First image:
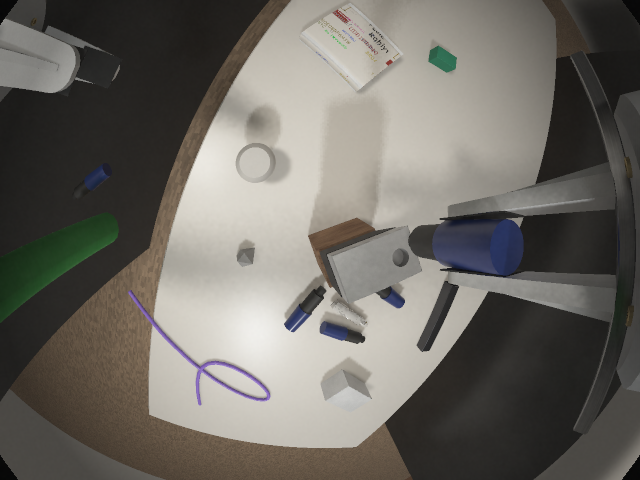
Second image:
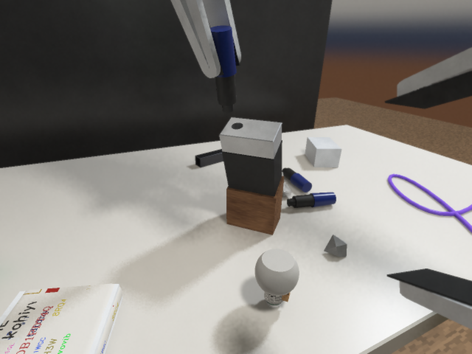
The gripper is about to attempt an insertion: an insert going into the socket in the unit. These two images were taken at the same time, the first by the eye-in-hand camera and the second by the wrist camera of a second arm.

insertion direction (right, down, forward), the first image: [-0.09, 0.02, 1.00]
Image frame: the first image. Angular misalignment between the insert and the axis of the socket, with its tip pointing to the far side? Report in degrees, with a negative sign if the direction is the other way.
1.0
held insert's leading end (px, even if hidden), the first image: (416, 240)
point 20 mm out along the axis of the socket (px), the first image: (414, 259)
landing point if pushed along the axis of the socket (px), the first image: (399, 241)
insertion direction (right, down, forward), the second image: [0.10, 0.70, 0.70]
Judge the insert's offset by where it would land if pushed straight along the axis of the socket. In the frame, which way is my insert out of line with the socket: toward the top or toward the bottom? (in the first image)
top
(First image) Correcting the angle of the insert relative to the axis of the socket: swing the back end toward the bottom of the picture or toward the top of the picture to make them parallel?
up
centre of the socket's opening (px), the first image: (400, 257)
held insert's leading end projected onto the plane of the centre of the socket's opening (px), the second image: (231, 131)
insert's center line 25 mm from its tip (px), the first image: (438, 242)
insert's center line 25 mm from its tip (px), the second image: (225, 85)
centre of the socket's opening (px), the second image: (237, 126)
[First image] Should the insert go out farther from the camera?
Yes
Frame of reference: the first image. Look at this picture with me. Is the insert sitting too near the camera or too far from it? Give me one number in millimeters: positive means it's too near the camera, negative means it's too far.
+1.7 mm
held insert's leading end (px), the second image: (228, 110)
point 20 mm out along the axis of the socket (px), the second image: (235, 109)
